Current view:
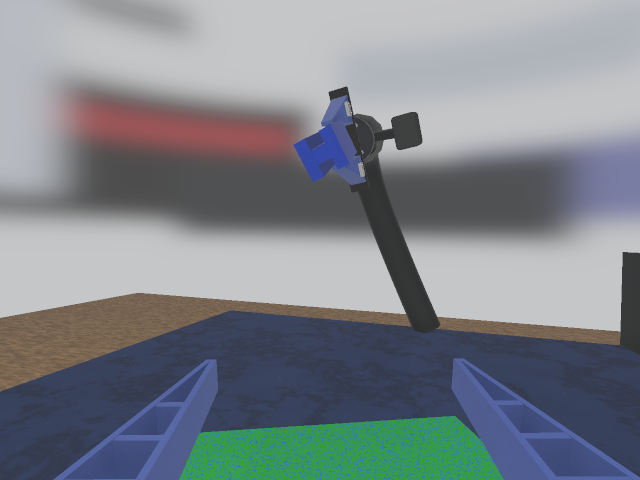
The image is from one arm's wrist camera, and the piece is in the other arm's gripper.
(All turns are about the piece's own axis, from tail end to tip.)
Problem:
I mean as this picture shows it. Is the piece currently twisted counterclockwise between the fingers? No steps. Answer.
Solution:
Yes
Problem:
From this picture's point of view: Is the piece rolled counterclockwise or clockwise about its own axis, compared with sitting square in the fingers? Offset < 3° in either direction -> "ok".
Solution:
Counterclockwise
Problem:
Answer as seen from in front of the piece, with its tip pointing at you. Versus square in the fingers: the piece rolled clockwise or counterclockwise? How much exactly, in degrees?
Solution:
13° counterclockwise
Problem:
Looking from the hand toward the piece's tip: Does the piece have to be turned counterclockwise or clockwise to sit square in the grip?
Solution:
Counterclockwise
